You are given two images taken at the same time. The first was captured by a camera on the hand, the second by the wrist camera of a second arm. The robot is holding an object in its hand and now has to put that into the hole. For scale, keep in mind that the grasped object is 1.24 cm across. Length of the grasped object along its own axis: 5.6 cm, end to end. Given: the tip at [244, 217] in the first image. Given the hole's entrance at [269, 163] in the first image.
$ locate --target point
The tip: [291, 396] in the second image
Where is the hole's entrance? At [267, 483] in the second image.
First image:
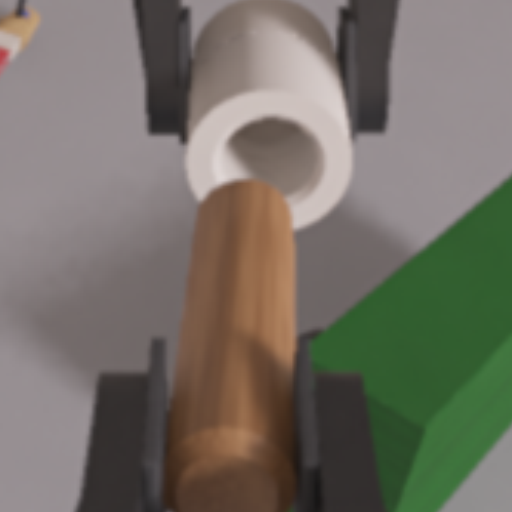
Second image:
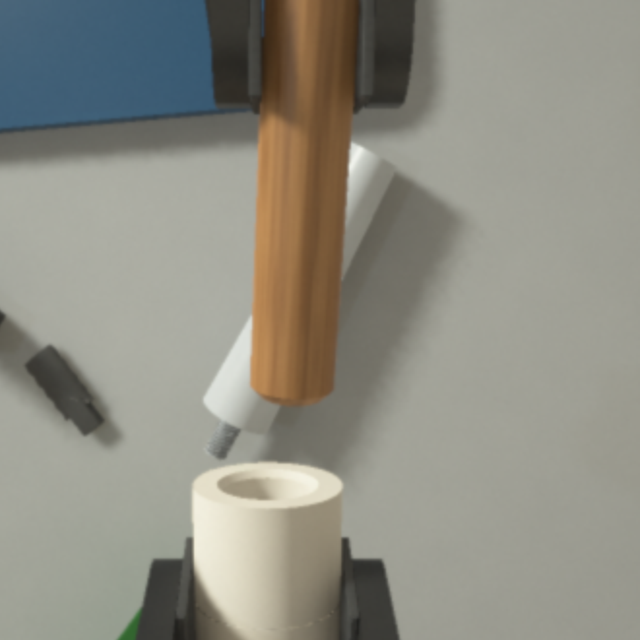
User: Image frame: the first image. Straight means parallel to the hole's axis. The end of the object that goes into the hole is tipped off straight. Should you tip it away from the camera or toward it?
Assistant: toward
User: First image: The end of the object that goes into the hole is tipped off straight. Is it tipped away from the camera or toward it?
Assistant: away
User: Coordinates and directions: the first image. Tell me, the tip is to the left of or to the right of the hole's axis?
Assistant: left
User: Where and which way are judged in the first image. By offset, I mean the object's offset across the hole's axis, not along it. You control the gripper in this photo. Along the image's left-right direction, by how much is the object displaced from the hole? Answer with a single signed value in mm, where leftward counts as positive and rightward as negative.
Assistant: +3.5 mm
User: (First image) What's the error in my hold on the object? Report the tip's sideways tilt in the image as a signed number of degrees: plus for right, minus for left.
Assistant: 2°
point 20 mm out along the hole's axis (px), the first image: [273, 247]
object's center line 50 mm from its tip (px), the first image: [229, 458]
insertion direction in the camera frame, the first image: [0.01, -0.45, 0.89]
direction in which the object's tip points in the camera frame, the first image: [0.05, -0.34, 0.94]
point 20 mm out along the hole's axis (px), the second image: [267, 352]
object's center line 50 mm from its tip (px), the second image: [310, 28]
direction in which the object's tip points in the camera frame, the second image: [-0.04, 0.95, 0.31]
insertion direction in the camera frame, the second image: [0.00, 0.98, 0.20]
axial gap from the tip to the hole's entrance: 13.5 mm
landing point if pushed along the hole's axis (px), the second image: [290, 484]
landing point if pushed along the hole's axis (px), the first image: [243, 162]
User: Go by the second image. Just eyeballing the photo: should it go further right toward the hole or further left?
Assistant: It should go further left.
